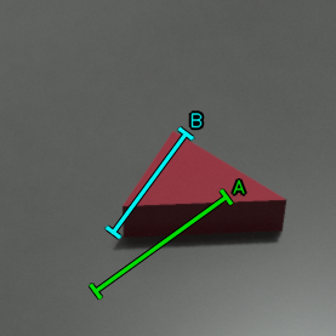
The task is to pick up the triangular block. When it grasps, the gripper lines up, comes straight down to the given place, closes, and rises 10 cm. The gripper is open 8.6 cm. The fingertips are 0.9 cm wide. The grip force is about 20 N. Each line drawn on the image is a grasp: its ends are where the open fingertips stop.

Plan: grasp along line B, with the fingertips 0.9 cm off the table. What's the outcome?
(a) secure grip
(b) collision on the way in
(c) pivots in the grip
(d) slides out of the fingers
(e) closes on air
a
